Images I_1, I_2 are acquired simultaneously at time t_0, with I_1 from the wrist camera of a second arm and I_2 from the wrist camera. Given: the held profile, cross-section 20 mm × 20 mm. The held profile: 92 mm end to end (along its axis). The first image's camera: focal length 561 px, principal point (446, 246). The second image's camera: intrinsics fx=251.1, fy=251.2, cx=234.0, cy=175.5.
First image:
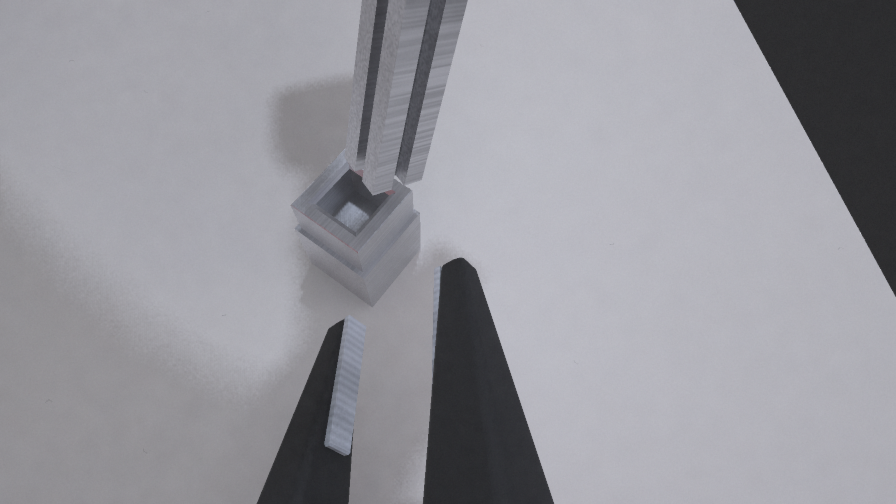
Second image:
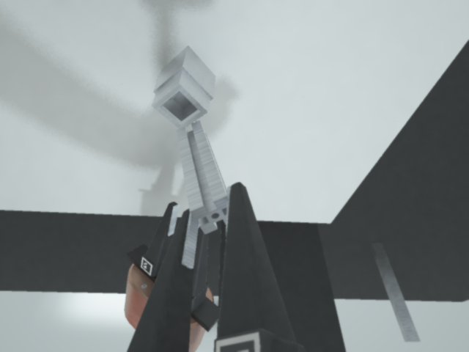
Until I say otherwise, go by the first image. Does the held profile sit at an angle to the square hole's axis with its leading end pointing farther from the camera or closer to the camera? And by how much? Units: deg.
14° closer
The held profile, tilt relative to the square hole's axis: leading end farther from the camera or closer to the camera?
Closer
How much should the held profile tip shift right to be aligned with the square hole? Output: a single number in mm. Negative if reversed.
-13.3
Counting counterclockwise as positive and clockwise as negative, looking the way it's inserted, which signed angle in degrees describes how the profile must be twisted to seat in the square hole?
21°
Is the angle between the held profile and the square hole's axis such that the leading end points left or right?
Left
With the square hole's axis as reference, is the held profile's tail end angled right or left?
Right
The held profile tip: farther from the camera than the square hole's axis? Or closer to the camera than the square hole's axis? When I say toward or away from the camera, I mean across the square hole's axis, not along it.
Closer
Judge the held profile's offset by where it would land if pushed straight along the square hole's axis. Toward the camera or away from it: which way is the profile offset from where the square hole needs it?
Toward
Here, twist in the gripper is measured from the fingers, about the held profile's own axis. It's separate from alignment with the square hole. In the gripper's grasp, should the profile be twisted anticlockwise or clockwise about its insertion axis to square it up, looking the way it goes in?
Anticlockwise
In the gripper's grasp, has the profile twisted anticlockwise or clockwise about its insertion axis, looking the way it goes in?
Clockwise
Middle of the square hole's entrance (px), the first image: (352, 197)
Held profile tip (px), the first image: (383, 169)
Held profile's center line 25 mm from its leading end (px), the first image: (393, 111)
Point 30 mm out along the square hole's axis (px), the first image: (341, 156)
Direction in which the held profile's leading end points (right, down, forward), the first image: [-0.22, 0.63, 0.74]
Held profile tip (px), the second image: (193, 135)
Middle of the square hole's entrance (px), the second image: (180, 109)
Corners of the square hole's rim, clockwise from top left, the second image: (162, 107), (179, 94), (197, 111), (181, 122)
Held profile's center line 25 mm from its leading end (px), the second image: (197, 151)
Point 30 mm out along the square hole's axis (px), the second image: (174, 132)
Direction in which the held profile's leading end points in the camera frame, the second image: [-0.25, -0.58, 0.77]
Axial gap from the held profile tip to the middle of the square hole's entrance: 26.0 mm
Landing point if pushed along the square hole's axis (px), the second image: (196, 115)
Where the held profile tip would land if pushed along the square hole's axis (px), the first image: (387, 203)
